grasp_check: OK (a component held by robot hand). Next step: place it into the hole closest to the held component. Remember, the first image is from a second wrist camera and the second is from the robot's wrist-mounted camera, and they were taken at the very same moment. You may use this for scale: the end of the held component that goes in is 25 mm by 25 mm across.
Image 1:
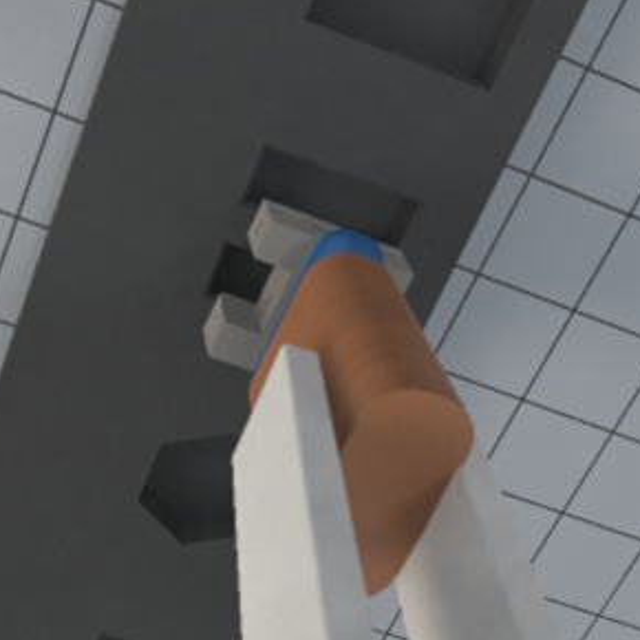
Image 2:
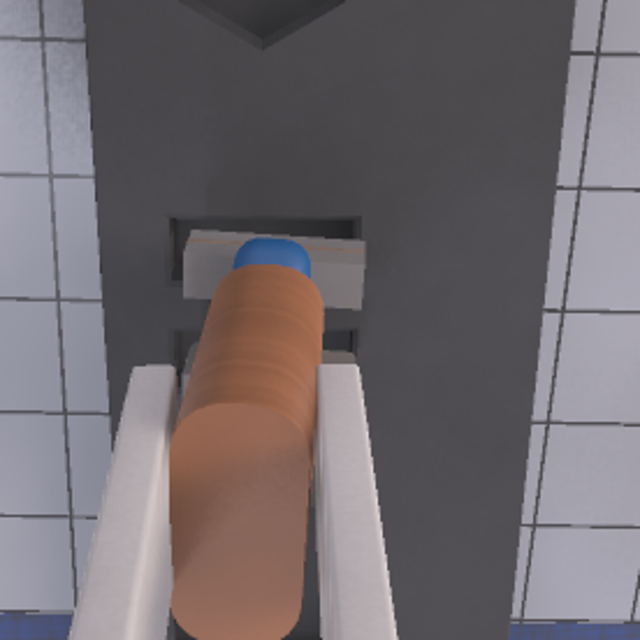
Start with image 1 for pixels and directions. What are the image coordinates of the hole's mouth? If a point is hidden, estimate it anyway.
(312, 250)

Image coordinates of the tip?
(300, 287)

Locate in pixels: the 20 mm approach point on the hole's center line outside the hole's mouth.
(325, 296)

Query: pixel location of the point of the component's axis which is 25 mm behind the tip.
(326, 356)

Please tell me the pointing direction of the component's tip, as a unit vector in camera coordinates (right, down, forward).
[-0.11, -0.44, 0.89]

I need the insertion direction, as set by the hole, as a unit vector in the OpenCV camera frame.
[-0.04, -0.42, 0.90]

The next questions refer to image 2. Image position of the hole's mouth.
(262, 307)

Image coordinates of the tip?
(275, 312)

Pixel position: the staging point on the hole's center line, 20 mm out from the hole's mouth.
(261, 361)

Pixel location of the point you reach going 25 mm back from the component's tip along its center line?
(262, 384)

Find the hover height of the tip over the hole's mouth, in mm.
10.3

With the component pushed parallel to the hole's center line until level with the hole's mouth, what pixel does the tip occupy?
(275, 287)

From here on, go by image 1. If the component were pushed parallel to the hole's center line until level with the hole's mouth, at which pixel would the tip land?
(294, 264)

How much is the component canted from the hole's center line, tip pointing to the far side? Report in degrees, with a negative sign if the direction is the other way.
-2

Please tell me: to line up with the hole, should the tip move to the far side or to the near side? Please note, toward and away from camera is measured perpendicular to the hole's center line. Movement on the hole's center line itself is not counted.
near side

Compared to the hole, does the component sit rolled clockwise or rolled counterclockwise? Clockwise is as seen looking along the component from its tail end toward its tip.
clockwise

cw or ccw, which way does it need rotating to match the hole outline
ccw

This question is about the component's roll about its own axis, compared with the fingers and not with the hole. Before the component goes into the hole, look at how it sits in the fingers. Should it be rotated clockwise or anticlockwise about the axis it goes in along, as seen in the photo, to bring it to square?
It should be rotated anticlockwise.

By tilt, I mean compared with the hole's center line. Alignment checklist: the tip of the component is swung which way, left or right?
left
